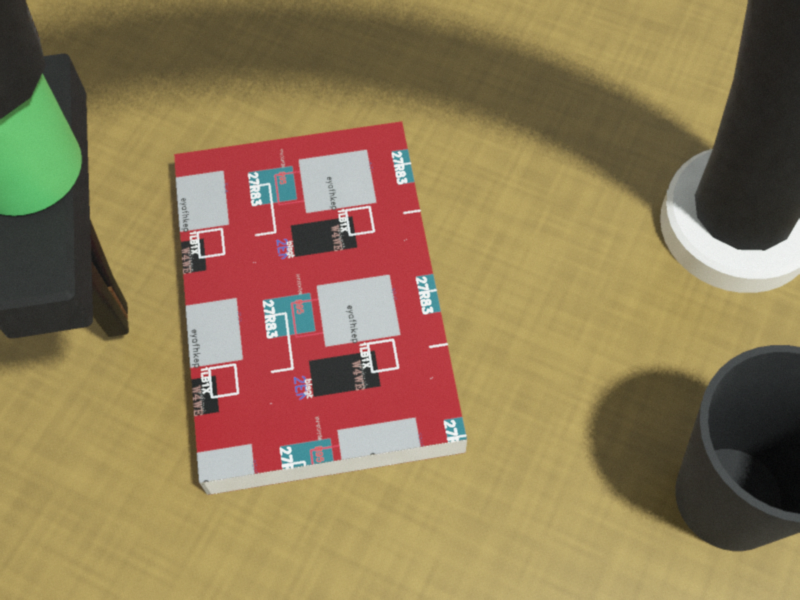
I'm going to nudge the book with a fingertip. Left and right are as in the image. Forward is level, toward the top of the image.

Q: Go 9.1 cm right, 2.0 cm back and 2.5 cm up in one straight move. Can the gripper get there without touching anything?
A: Yes.
